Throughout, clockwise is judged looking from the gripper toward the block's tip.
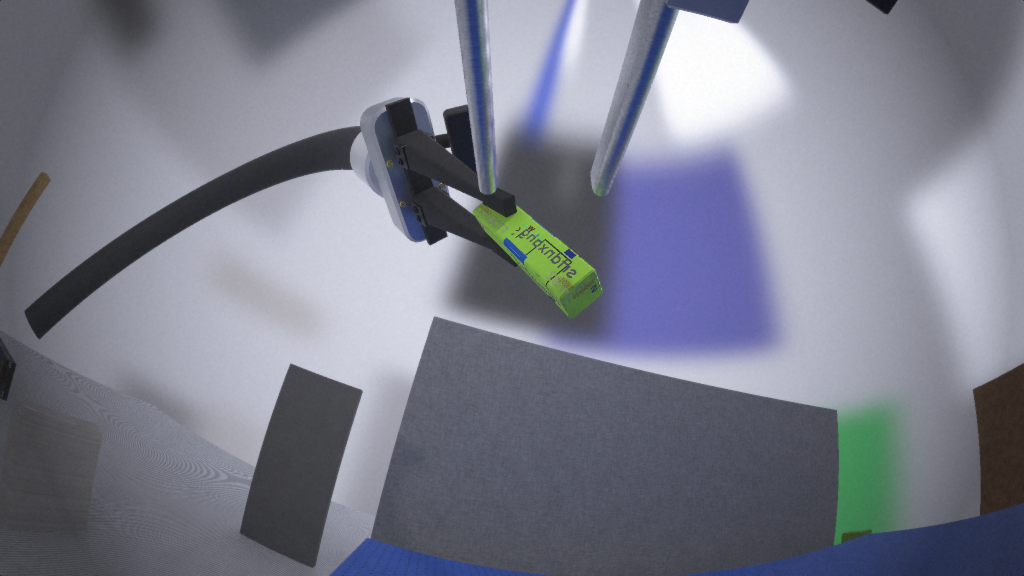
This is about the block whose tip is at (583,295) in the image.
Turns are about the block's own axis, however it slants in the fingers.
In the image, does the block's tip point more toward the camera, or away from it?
Toward
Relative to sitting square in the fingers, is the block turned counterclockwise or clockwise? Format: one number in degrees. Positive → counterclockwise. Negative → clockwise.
-19
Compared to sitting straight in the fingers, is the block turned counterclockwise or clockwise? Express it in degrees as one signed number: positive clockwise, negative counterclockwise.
+19
